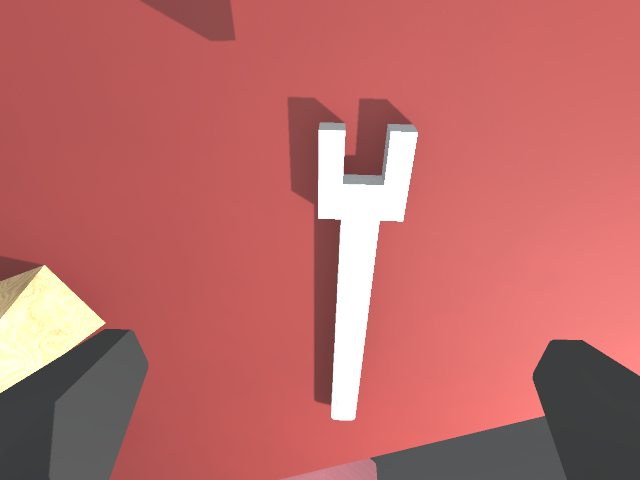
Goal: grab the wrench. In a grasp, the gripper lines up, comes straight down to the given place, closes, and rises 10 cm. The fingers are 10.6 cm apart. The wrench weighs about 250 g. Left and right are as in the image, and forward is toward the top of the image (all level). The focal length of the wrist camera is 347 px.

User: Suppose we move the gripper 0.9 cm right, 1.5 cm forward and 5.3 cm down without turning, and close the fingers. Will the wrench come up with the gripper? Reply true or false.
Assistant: false

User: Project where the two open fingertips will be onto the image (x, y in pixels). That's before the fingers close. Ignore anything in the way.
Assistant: [219, 207] and [509, 208]

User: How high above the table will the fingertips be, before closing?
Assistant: 1.9 cm
